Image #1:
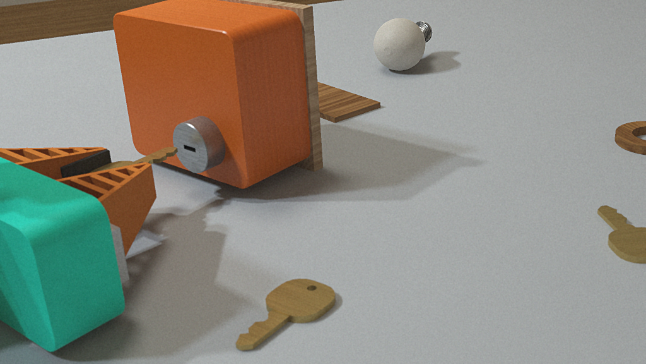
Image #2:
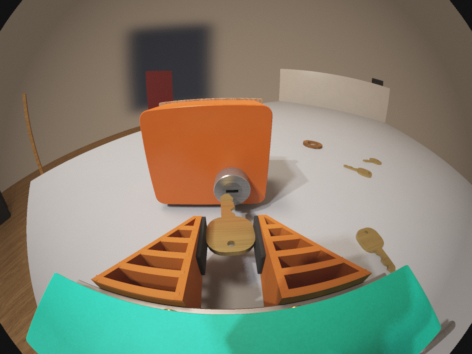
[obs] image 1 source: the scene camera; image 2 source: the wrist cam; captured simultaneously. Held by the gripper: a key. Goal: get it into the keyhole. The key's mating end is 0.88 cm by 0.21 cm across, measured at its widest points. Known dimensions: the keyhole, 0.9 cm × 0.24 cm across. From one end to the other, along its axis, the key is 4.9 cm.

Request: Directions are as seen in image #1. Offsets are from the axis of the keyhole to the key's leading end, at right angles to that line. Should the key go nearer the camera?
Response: Yes
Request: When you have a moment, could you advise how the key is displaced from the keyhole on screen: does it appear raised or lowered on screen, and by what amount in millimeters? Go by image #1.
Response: Raised, 2 mm
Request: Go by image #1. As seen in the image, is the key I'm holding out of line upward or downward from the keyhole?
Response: upward
